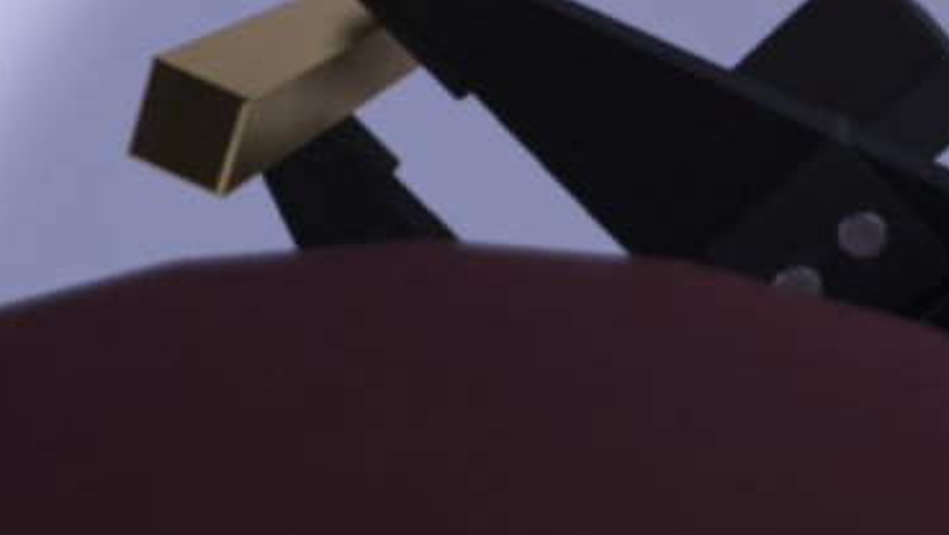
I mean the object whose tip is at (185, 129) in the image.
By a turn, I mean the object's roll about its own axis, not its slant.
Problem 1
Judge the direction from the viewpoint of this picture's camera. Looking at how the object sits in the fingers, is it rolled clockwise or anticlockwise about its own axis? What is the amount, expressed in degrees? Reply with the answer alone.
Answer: 23° anticlockwise
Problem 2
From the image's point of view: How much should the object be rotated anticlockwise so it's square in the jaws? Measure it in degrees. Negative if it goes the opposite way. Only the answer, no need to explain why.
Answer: -23
